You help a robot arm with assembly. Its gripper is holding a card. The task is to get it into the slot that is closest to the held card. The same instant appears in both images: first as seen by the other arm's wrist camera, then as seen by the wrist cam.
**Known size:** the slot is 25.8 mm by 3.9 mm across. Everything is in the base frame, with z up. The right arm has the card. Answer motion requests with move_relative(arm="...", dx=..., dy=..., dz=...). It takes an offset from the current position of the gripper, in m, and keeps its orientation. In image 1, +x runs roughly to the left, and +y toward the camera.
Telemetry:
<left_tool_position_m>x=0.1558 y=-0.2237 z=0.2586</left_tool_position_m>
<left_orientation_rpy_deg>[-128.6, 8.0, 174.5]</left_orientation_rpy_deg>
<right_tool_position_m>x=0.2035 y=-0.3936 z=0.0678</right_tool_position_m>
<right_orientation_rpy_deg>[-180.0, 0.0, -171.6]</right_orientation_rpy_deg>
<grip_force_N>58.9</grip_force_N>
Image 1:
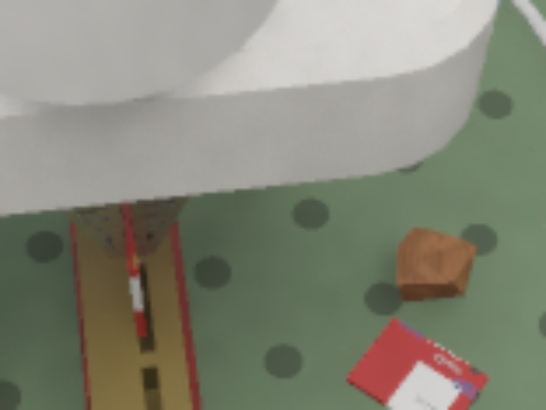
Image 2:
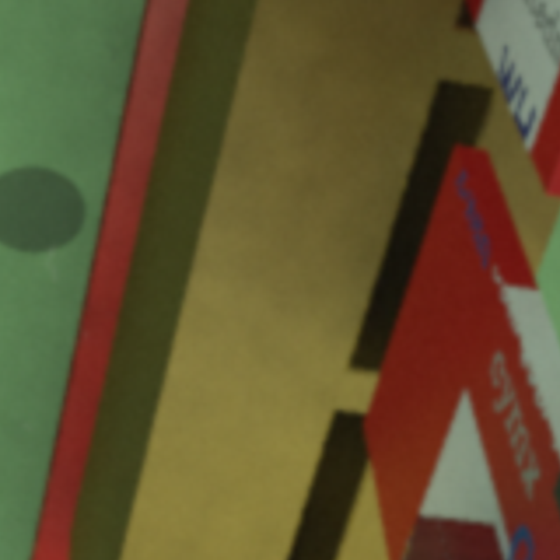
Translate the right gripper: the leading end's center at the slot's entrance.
move_relative(arm="right", dx=-0.0008, dy=0.0000, dz=-0.0061)

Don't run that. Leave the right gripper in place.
move_relative(arm="right", dx=0.0000, dy=0.0000, dz=0.0000)
